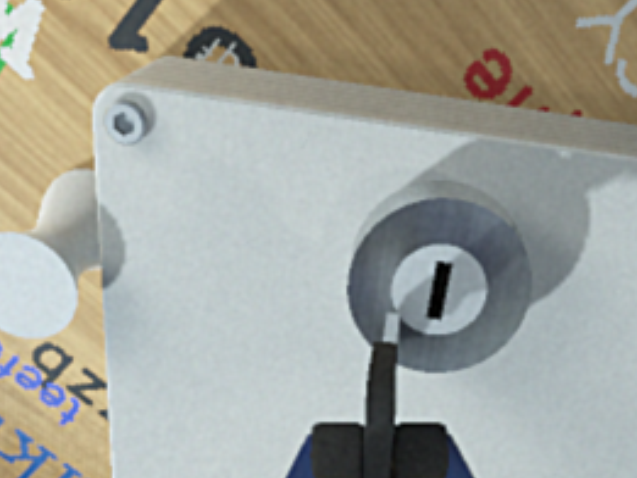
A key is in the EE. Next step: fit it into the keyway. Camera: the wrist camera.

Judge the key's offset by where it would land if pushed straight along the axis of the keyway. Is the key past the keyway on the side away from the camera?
Yes
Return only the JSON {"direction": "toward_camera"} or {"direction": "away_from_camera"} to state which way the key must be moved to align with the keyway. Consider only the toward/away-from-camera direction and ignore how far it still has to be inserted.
{"direction": "toward_camera"}
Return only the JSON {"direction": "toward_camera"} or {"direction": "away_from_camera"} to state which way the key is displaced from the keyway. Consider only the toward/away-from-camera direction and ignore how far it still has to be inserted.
{"direction": "away_from_camera"}
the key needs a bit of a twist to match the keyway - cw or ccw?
cw
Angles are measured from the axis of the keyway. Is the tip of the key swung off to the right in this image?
Yes.
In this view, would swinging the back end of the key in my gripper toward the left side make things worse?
Yes
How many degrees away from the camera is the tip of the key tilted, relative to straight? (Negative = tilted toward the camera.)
6°
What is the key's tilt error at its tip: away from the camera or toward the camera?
The tip is off by 6° away from the camera.
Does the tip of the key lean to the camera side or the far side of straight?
It leans to the far side, by 6°.
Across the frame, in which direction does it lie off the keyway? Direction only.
left
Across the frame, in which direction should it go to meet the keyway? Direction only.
right
